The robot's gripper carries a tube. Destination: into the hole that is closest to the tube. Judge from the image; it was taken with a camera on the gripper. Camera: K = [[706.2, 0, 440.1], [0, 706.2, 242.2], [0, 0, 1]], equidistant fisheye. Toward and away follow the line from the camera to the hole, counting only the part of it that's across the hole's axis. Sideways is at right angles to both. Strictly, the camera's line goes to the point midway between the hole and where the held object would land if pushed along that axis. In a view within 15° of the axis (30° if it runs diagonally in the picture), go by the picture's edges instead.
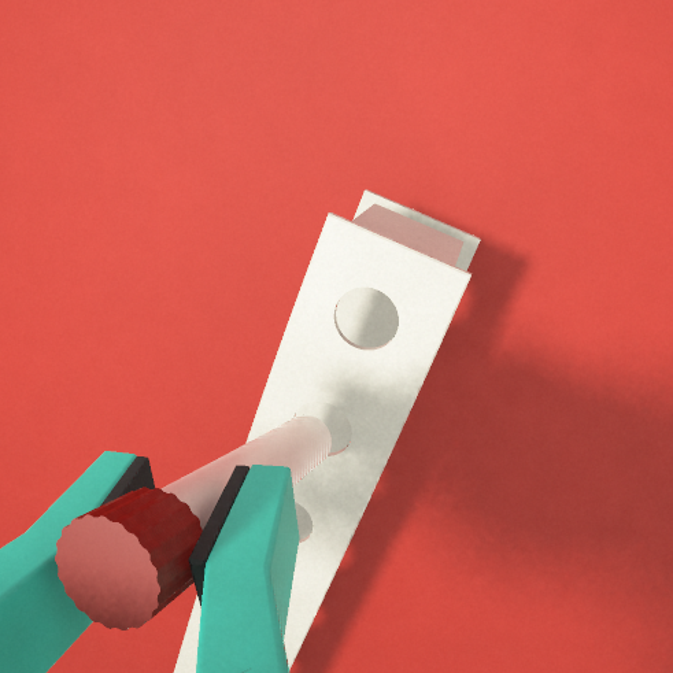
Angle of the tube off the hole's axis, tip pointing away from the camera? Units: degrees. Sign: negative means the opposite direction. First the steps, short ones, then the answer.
Tip at (308, 439)
50 mm back along its center line: (208, 506)
If it were straight, that would be at (217, 590)
The difference has a component of 57.5 px closer to the camera
At about 4.81 px/mm, that's 57.5 / 4.81 = 12.0 mm
Its rear end leans asin(12.0 / 50) = 14° that way, so its tip points farther from the camera
So: 14

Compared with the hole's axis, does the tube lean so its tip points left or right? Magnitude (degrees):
right, 8°

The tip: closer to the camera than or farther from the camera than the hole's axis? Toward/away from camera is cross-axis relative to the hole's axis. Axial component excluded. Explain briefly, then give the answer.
Tip at (308, 439), hole at (321, 429)
Gap along the axis ≈ 8.4 mm
Pushed straight in, it lands at (318, 421)
Its miss has a component of 4.9 px closer to the camera
Scale that way ≈ 3.9 px/mm
Offset = 4.9 / 3.9 = 1.3 mm
So: closer

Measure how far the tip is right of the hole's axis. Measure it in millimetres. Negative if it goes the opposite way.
-1.4

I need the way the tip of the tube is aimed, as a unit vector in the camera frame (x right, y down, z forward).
[0.10, 0.07, 0.99]

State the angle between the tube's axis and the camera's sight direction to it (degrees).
20°
